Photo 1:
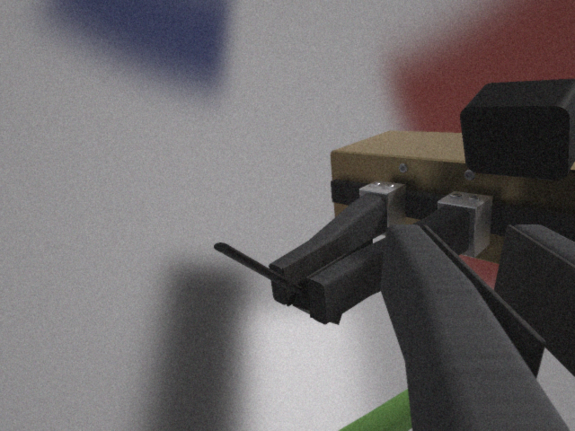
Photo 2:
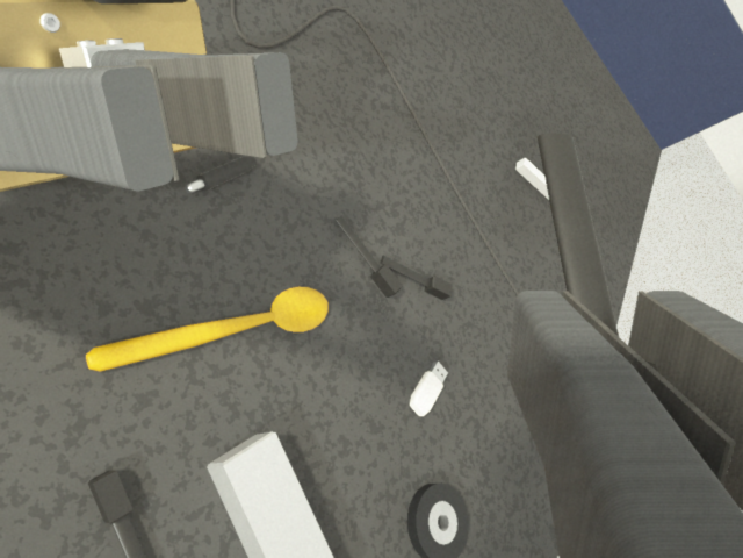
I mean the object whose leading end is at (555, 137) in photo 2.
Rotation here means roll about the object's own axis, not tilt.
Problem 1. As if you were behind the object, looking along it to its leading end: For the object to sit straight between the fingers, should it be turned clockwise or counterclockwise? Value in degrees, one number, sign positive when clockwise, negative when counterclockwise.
-7
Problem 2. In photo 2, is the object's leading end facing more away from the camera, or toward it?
away
